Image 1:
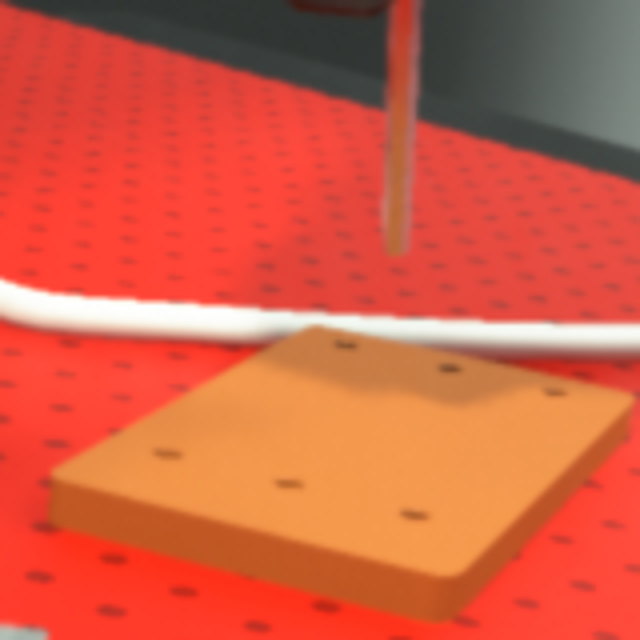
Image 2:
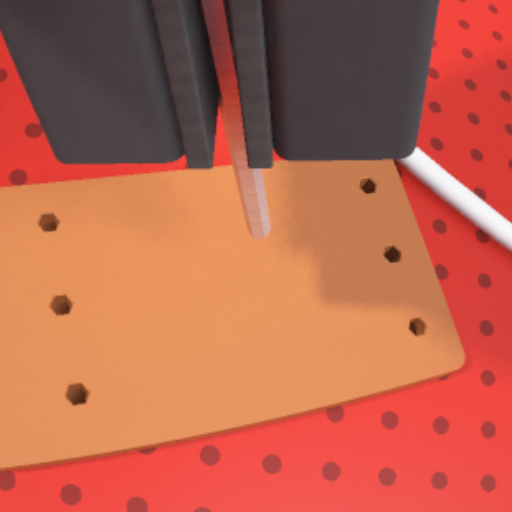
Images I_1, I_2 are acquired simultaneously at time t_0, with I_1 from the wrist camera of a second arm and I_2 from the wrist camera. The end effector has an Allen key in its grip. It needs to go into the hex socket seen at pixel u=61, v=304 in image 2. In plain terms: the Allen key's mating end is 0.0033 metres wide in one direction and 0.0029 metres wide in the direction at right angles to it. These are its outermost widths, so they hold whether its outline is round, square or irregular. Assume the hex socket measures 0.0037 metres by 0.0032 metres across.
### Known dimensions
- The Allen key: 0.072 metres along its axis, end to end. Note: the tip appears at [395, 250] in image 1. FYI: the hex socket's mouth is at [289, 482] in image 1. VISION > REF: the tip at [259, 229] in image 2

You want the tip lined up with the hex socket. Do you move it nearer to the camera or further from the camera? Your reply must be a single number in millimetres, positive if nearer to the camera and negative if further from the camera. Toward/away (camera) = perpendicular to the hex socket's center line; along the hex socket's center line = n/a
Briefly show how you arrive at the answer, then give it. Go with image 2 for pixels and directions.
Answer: Image 2: tip at [259, 229], hex socket at [61, 304]
Image 1: tip at [395, 250], hex socket at [289, 482]
Let g be the gap along the axis, d the offset away from image 2's camera, and s the offset to the right in image 2
s ≈ 24.0 mm
In image 2 it looks 11.6 mm out along the axis: 0.32 g + 0.89 d - 0.32 s = 11.6
In image 1 it looks 27.6 mm out along the axis: 0.95 g + 0.23 d + 0.2 s = 27.6
Solving: g = 20.5 mm, d = 14.3 mm
Answer: +14.3
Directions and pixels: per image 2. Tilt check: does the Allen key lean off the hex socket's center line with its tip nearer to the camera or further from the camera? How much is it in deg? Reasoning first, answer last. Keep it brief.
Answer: If it were straight, the Allen key would be seen about 30° from end-on
It's seen about 21° from end-on
Its top leans 30 - 21 = 9° nearer to the camera, so its tip points further from the camera
Answer: further, 9°
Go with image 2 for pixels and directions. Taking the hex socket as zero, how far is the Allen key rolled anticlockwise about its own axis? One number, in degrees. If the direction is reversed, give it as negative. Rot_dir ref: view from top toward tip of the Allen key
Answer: -16
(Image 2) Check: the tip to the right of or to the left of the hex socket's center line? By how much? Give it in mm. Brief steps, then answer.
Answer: Tip at [259, 229], hex socket at [61, 304]
Gap along the axis ≈ 20.5 mm
Pushed straight in, it lands at [226, 280]
Its miss has a component of 147.7 px to the right
Scale that way ≈ 6.16 px/mm
Offset = 147.7 / 6.16 = 24.0 mm
Answer: right, 24.0 mm
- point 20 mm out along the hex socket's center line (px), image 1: [314, 300]
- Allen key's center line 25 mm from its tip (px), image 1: [404, 41]
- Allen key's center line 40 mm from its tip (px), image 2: [229, 71]
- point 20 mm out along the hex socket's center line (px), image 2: [63, 256]
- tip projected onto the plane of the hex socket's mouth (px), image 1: [368, 424]
